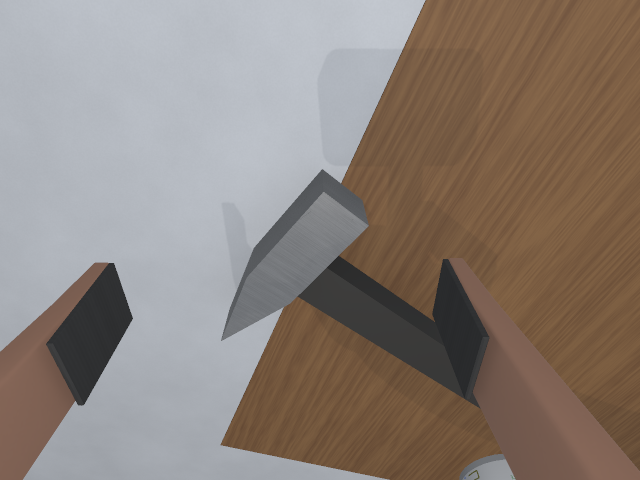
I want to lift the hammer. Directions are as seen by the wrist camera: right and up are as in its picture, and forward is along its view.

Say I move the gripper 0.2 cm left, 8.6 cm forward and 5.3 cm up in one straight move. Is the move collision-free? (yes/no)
no

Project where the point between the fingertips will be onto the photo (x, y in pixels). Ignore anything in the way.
(294, 165)

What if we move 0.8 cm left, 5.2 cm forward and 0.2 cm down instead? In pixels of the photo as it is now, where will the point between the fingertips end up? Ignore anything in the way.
(274, 277)

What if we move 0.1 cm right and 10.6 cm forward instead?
(301, 265)

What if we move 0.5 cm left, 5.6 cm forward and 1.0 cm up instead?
(282, 249)

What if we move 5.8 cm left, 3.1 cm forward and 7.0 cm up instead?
(133, 89)
